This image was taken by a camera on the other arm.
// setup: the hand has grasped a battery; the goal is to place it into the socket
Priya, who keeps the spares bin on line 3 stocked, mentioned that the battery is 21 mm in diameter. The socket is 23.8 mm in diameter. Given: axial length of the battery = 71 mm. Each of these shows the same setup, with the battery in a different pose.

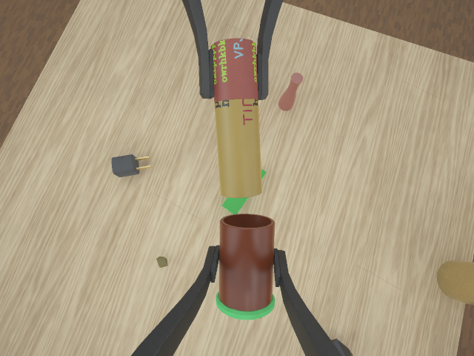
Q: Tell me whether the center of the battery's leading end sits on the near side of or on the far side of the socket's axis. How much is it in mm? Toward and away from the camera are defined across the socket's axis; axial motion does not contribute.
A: 3.9 mm to the far side

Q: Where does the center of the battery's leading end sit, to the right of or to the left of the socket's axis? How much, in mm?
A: 3.3 mm left

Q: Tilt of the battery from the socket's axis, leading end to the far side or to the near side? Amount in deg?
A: 2° to the far side

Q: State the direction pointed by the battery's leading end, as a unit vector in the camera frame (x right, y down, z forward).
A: [0.06, 0.98, 0.17]

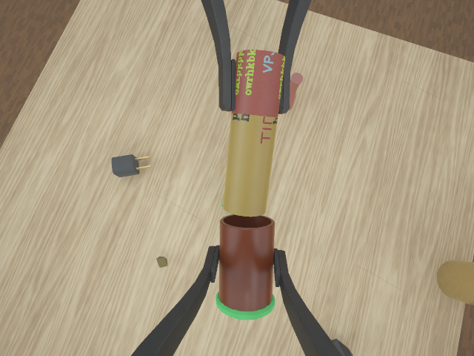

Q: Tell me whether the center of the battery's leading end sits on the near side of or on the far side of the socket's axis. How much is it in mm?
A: 1.8 mm to the near side

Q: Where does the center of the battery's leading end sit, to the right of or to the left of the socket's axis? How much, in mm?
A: 1.6 mm left

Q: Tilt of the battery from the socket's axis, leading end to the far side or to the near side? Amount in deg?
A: 5° to the far side

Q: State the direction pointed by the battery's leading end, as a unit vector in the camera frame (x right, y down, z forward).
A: [-0.10, 0.97, 0.22]

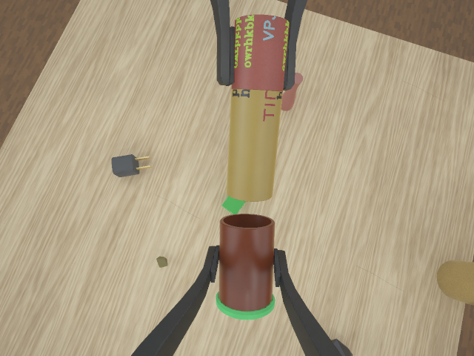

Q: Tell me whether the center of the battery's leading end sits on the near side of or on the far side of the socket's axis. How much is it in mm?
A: 9.3 mm to the near side

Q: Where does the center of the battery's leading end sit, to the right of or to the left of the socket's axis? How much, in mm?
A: 0.6 mm right

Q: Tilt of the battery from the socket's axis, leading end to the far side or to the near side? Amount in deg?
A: 8° to the far side

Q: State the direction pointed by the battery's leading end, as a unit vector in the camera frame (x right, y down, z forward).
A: [-0.05, 0.96, 0.28]

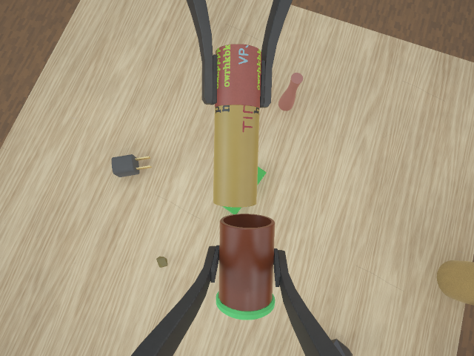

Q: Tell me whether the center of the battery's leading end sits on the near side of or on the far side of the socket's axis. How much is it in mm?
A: 2.3 mm to the near side

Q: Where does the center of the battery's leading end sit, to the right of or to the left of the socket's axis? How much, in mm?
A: 6.3 mm left

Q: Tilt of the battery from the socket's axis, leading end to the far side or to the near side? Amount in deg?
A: 2° to the near side

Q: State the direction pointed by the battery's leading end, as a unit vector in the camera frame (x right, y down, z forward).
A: [-0.02, 0.99, 0.11]

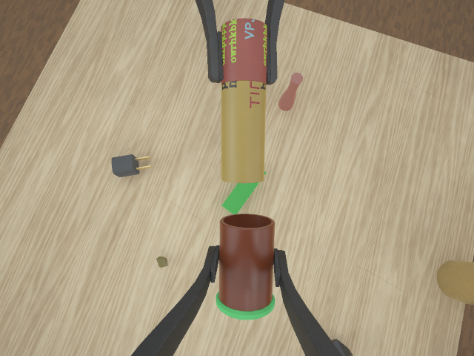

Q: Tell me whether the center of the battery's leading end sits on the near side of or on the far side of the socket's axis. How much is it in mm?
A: 0.7 mm to the far side

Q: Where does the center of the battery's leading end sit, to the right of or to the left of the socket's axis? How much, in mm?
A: 2.8 mm left

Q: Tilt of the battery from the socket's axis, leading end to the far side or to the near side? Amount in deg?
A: 0°

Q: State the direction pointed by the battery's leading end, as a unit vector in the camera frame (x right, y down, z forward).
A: [-0.01, 0.99, 0.14]

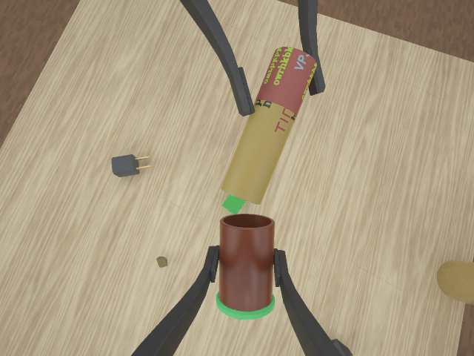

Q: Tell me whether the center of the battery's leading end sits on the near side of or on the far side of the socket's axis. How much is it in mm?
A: 1.9 mm to the near side

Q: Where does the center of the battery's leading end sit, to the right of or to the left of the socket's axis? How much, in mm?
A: 3.7 mm left

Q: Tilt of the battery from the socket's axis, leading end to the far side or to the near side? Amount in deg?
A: 5° to the near side

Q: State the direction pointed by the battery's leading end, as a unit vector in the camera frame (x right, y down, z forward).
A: [-0.37, 0.93, 0.05]

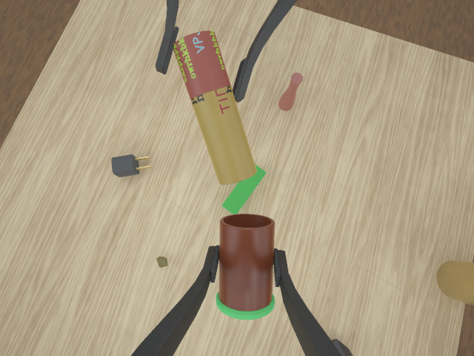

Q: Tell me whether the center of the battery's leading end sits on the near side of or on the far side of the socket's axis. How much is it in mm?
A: 11.9 mm to the far side

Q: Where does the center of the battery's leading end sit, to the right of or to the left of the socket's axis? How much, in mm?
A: 5.2 mm left

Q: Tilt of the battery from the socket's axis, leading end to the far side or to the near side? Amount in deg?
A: 7° to the far side

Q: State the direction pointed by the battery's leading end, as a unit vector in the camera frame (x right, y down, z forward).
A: [0.30, 0.92, 0.23]

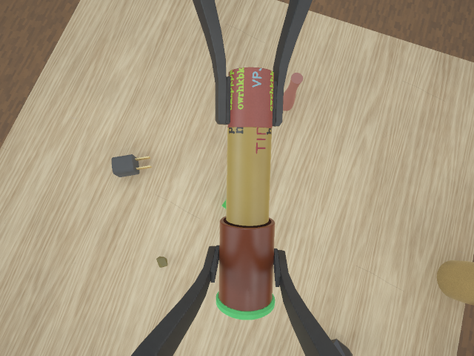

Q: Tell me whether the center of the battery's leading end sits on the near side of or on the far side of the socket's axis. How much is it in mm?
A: 0.0 mm

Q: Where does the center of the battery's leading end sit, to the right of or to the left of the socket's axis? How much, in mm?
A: 0.0 mm

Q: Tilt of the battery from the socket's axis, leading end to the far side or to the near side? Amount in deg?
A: 0°

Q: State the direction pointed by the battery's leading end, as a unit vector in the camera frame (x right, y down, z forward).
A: [-0.02, 0.99, 0.13]
